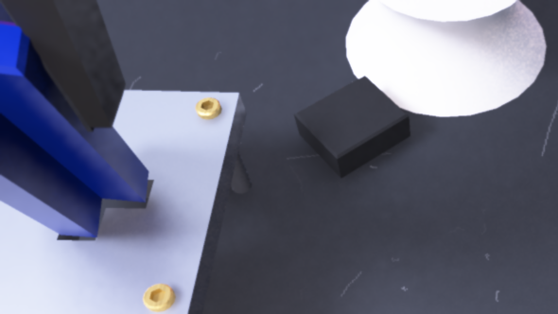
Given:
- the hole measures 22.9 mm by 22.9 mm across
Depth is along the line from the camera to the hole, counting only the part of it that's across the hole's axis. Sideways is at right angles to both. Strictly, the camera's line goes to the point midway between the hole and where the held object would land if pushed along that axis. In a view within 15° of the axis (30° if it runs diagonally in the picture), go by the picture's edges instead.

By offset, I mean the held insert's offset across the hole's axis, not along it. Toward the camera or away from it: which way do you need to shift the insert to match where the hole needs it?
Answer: Away
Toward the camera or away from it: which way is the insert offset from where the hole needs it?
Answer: Toward
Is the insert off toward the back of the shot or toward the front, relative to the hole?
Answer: Toward the front
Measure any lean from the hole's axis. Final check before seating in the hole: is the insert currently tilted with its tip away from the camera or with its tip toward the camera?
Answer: It is tilted with its tip 23° away from the camera.
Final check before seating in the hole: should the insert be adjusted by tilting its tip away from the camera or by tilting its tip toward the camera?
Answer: It should be adjusted by tilting its tip 23° toward the camera.
